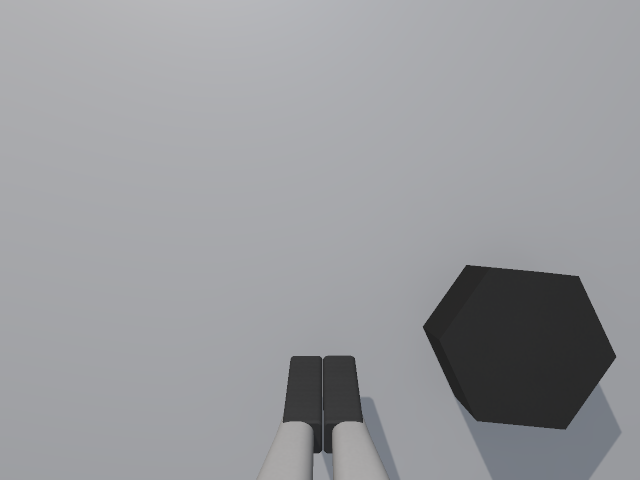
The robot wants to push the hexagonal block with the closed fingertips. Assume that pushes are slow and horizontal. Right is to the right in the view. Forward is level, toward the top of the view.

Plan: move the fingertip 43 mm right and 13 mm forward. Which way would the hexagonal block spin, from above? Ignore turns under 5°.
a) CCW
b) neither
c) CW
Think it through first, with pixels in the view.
The push goes from (322, 368) to (466, 324).
In the view, it goes mostly right.
The center of mass is at (511, 340).
The push's line passes above the center of mass.
Pushing right, above the center of mass, turns it clockwise.
Answer: c
